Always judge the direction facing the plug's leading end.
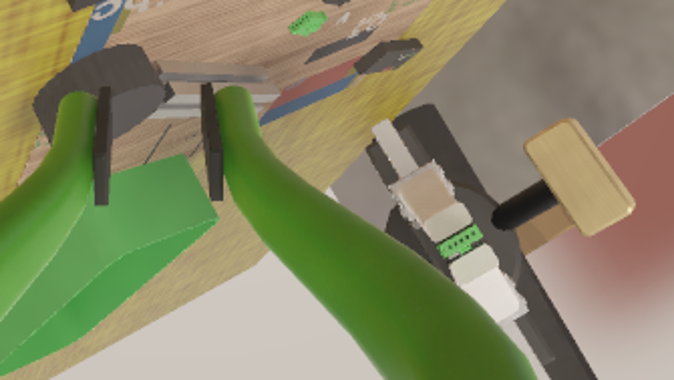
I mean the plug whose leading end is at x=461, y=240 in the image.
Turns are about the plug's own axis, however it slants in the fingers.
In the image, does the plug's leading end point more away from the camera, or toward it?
Toward
